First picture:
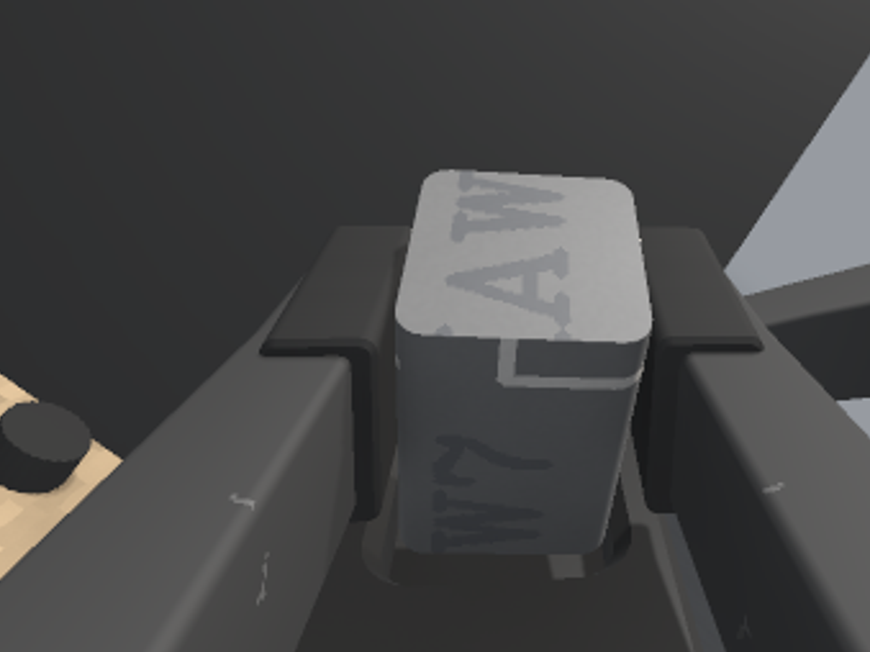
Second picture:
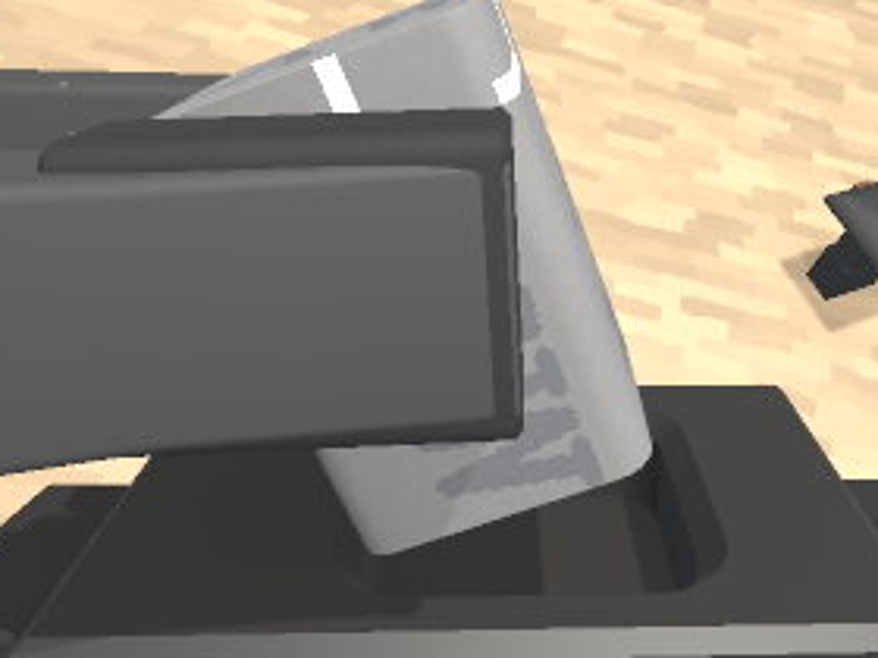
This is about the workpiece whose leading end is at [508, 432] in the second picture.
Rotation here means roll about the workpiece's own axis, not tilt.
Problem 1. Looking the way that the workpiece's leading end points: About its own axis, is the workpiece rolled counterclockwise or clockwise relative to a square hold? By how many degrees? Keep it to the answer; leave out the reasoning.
Clockwise, 1°
